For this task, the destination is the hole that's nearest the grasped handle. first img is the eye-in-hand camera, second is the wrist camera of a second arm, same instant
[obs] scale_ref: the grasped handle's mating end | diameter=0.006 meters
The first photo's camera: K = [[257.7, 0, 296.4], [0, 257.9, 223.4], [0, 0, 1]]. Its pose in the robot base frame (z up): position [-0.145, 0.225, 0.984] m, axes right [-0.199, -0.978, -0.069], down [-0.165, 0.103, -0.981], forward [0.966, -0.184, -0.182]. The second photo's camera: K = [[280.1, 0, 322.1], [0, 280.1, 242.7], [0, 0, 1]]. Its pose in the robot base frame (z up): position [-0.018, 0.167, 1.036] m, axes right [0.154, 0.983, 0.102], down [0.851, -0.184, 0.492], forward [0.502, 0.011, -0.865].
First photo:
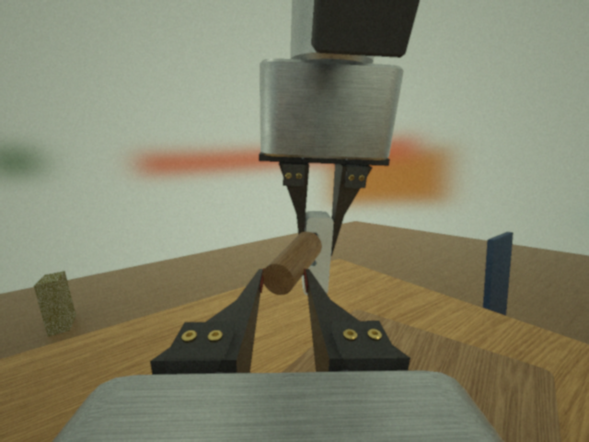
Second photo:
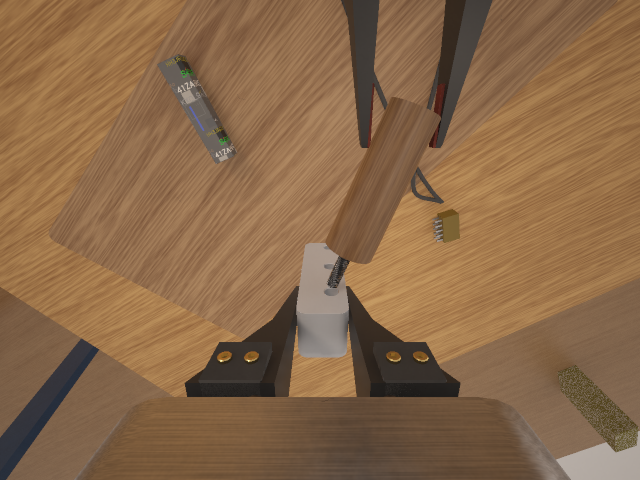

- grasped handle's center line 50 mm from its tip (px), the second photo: (376, 190)
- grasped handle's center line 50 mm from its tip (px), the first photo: (296, 258)
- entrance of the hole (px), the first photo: (314, 236)
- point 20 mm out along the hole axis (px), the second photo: (331, 254)
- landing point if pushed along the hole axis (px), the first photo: (314, 236)
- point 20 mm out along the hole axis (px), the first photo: (317, 244)
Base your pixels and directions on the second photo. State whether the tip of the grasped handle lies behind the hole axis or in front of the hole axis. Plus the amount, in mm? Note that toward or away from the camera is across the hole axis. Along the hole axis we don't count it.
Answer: 0 mm
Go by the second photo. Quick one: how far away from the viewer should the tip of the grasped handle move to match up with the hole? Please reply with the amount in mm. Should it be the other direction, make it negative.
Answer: 0
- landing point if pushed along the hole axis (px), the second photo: (331, 291)
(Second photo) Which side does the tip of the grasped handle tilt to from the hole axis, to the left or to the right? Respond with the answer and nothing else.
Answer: left
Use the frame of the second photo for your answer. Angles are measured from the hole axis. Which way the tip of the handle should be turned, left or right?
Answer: It should be turned to the right.
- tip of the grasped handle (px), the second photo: (331, 285)
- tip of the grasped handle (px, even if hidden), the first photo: (314, 237)
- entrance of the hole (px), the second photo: (331, 291)
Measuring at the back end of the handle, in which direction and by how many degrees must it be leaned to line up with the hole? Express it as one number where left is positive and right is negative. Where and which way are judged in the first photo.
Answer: -20°
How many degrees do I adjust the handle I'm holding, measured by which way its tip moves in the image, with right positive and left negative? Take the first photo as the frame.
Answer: -20°
